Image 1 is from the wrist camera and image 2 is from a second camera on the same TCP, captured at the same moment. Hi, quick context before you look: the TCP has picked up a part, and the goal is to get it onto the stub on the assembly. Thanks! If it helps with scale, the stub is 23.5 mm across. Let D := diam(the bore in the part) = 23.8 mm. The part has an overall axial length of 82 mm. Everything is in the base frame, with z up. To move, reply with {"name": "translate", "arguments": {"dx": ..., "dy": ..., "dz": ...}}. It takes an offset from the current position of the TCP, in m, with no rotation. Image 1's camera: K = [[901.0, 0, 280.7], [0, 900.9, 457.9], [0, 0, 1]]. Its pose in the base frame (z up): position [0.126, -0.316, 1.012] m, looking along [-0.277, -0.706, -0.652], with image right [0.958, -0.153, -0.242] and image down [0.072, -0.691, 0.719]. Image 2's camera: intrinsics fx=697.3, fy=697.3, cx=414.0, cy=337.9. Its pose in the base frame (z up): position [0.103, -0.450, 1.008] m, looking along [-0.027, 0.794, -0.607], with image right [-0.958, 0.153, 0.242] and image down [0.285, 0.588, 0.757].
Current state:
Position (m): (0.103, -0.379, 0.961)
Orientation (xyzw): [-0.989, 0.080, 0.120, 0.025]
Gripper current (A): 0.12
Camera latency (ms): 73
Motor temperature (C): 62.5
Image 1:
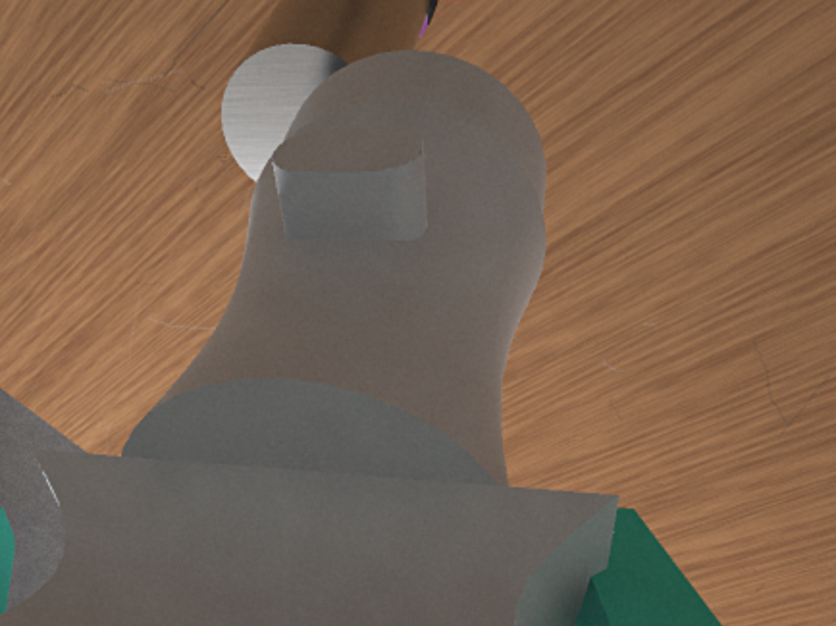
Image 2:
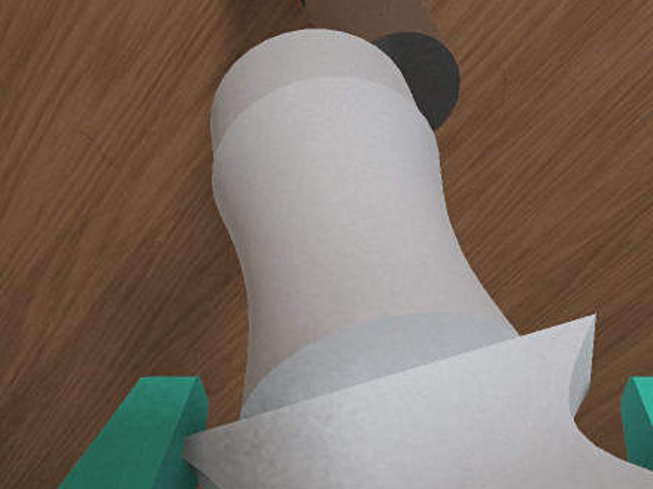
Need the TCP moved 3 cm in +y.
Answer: {"name": "translate", "arguments": {"dx": 0.000, "dy": 0.030, "dz": 0.000}}

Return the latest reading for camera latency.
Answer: 73 ms
